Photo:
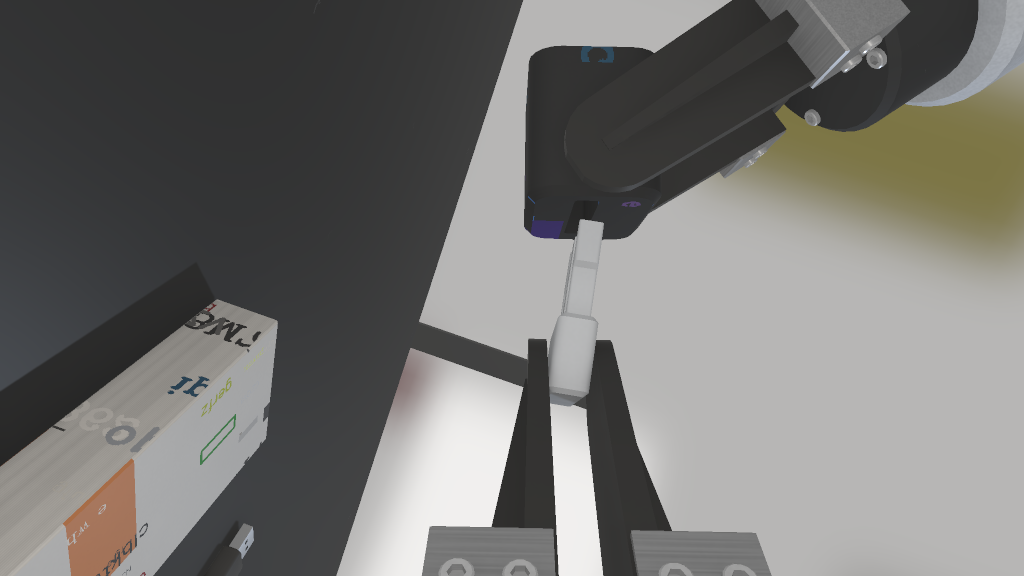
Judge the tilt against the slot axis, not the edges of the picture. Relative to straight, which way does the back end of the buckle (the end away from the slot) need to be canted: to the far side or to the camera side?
Far side

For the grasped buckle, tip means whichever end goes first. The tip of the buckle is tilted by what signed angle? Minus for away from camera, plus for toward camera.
-5°

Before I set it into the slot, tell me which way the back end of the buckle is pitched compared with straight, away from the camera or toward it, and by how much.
Toward the camera by 5°

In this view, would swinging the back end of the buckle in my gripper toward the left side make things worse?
Yes

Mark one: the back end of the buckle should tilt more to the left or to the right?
right

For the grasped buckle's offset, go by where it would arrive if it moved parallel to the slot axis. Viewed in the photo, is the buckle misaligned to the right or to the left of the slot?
Right

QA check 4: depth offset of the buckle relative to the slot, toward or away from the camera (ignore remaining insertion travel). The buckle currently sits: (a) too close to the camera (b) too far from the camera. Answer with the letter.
a

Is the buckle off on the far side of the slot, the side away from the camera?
No
